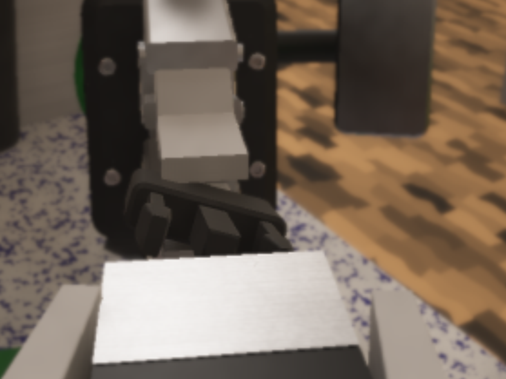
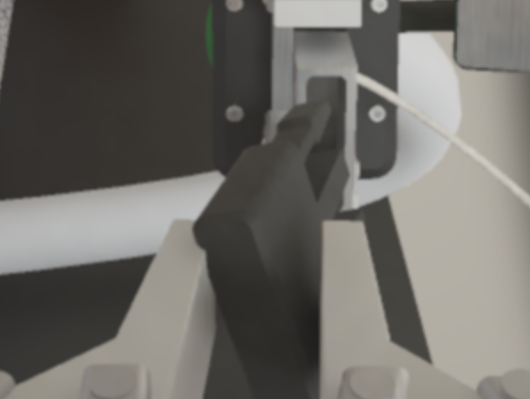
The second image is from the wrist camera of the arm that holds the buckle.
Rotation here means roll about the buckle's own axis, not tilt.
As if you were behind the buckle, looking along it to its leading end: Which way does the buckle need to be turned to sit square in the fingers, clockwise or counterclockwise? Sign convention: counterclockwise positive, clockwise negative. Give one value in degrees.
-18
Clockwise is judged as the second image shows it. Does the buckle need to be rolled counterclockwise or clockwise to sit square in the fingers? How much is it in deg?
18° clockwise
